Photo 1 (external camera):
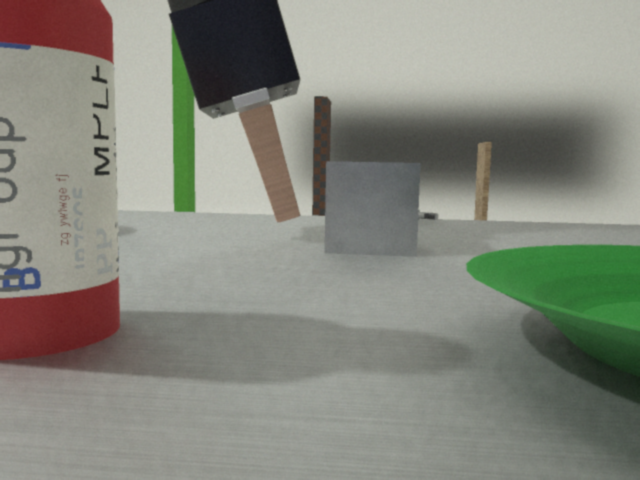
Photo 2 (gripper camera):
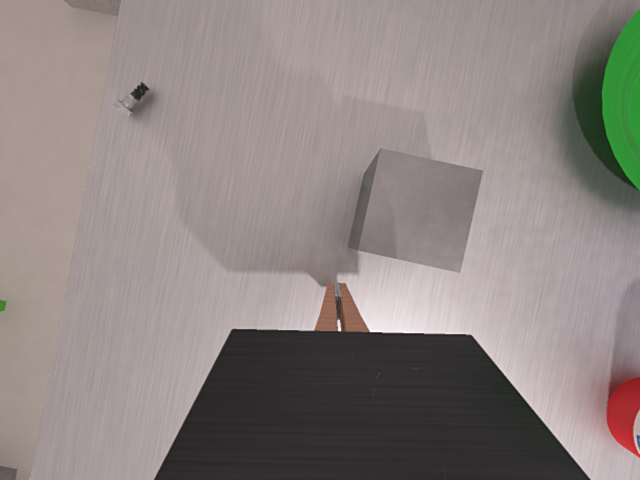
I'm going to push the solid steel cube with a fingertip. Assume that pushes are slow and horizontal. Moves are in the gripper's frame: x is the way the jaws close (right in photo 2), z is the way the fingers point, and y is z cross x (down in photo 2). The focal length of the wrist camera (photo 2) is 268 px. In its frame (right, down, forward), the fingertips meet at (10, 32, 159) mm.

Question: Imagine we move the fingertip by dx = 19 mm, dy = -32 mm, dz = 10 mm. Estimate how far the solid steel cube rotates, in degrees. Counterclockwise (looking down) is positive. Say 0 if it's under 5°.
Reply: -9
